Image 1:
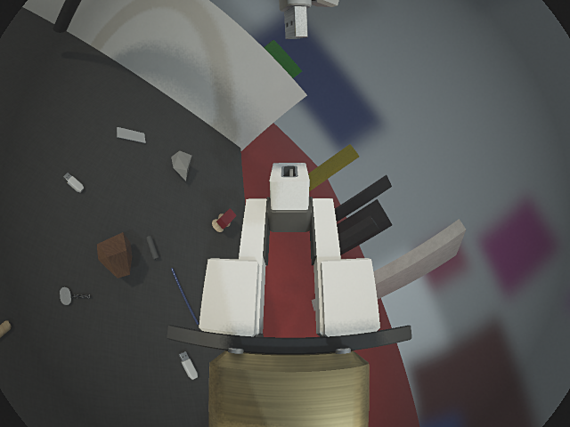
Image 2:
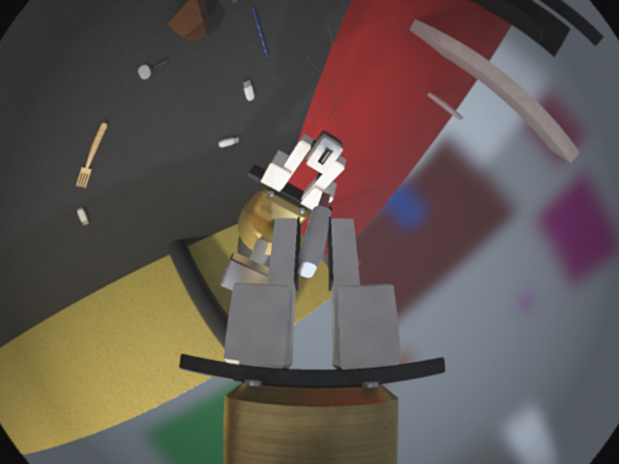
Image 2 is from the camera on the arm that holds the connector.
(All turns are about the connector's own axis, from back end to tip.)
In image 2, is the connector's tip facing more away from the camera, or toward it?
Away
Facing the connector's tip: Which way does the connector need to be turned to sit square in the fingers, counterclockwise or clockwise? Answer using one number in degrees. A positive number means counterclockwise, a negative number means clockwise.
-15
